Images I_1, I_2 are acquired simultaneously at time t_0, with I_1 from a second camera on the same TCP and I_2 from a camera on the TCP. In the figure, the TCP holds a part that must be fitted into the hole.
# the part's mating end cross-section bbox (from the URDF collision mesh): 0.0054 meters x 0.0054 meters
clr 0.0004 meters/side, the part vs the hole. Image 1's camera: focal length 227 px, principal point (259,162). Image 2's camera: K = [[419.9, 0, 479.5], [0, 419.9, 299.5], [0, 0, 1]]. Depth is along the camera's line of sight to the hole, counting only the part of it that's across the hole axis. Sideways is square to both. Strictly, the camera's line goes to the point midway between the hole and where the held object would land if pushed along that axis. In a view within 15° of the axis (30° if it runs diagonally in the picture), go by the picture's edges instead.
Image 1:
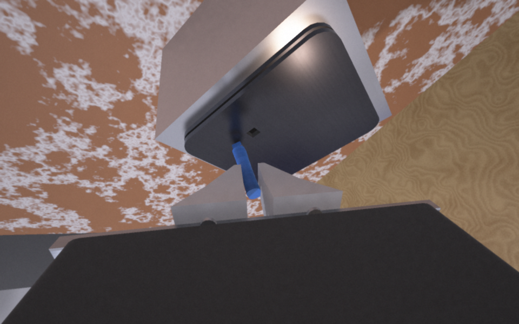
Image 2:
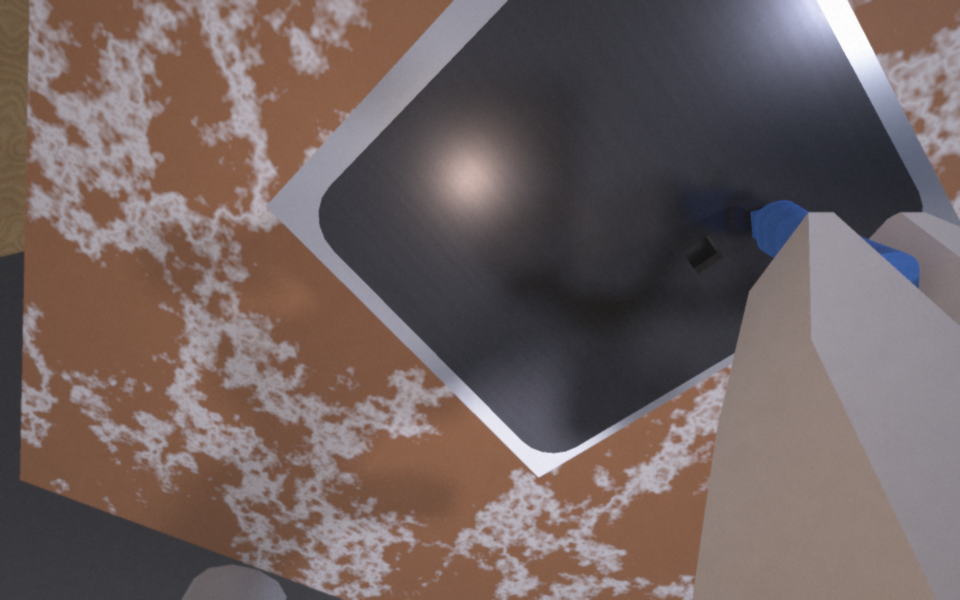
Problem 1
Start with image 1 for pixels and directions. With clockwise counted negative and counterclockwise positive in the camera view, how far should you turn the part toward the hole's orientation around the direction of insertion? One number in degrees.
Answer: +23°
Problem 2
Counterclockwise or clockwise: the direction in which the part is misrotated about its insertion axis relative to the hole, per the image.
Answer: clockwise
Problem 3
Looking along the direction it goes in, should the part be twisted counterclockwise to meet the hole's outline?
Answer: Yes.
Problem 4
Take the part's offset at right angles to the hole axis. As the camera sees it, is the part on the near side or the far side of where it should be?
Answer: the far side
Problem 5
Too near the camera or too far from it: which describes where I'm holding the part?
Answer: Too far from it.
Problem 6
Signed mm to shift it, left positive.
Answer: -10.9 mm
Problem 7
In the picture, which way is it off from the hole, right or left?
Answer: left
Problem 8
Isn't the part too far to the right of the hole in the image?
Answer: No
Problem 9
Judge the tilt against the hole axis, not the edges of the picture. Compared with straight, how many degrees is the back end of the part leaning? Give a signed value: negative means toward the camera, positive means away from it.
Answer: -3°
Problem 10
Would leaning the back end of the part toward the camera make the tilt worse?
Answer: Yes
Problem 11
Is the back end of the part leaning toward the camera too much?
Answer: Yes
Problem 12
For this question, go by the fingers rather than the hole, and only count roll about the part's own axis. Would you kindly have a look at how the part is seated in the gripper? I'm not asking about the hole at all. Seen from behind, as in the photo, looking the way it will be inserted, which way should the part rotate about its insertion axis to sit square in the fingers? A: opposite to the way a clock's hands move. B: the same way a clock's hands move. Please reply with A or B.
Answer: B
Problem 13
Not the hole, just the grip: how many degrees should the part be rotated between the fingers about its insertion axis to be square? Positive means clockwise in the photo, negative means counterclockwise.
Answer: 19°
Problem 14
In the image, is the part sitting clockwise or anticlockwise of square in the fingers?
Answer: anticlockwise
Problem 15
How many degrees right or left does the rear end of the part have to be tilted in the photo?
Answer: 7° left.
